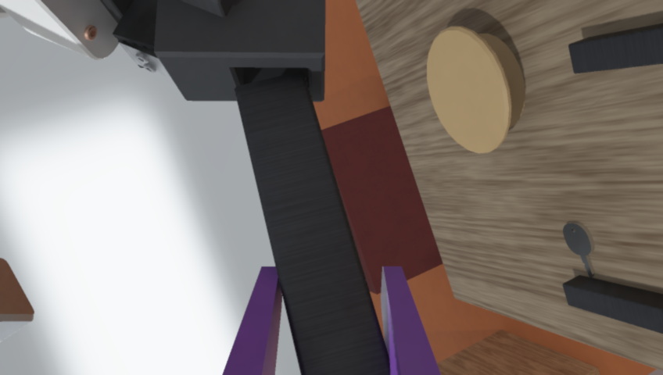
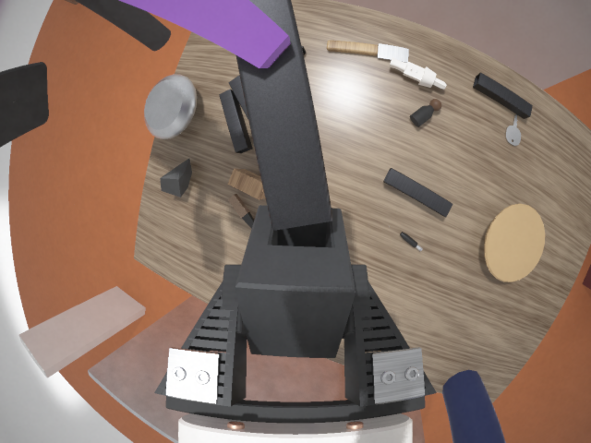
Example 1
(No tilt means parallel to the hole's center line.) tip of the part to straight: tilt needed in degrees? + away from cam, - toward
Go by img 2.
+15.0°
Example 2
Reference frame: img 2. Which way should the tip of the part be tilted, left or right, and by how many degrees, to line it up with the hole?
Left, 12.4 degrees
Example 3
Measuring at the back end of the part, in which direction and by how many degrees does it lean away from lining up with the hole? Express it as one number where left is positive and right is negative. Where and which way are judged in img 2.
+12.4°
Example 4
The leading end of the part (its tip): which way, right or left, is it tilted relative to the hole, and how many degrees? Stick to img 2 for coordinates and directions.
Right, 12.4°
